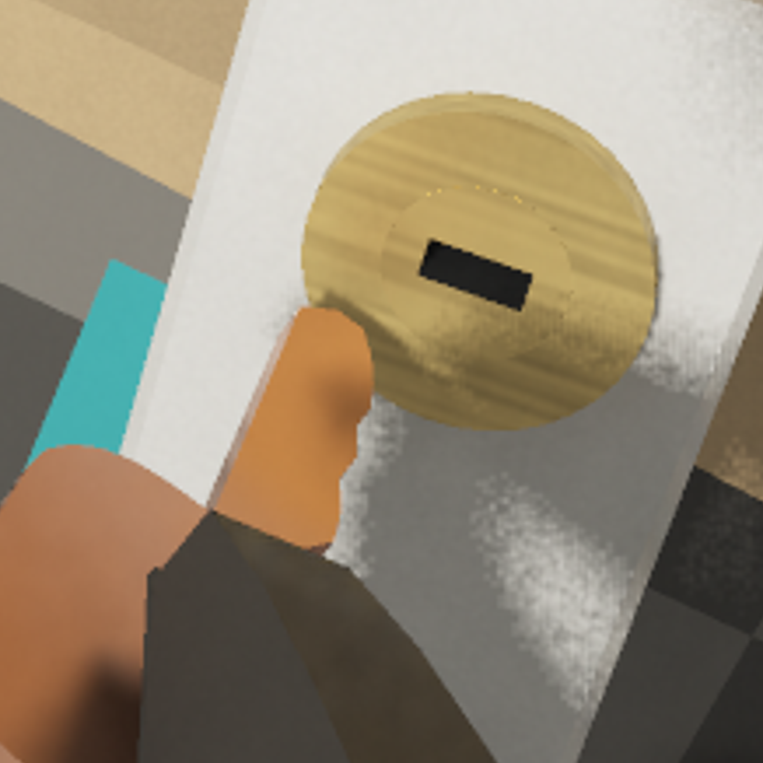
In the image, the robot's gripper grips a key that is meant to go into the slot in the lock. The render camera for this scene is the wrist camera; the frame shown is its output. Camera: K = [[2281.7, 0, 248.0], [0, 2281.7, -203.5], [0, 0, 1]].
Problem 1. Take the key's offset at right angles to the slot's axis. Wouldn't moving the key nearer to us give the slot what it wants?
Yes
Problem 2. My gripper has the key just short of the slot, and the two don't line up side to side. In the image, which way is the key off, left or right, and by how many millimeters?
Left, 7 mm
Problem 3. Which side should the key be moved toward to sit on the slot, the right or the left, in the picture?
right
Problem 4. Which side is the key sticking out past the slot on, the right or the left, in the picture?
left
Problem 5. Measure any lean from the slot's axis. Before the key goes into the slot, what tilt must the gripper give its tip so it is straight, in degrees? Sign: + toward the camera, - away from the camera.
+7.6°
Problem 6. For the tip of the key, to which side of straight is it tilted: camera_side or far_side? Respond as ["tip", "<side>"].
["tip", "far_side"]
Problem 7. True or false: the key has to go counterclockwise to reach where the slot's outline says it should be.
True.
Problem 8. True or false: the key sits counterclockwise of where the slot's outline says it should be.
False.
